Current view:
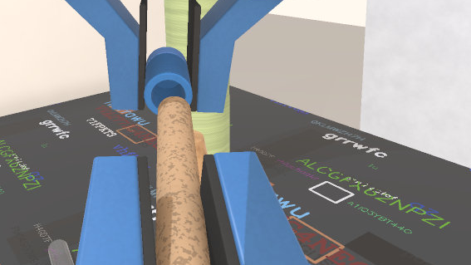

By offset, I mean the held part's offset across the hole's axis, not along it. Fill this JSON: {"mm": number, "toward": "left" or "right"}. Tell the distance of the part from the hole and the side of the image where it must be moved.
{"mm": 1.2, "toward": "left"}

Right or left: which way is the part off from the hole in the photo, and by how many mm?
Right, 1.2 mm

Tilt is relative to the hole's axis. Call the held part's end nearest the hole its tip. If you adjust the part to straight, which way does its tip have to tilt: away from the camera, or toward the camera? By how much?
Away from the camera, 3 degrees

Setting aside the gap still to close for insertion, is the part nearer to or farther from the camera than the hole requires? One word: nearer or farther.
farther
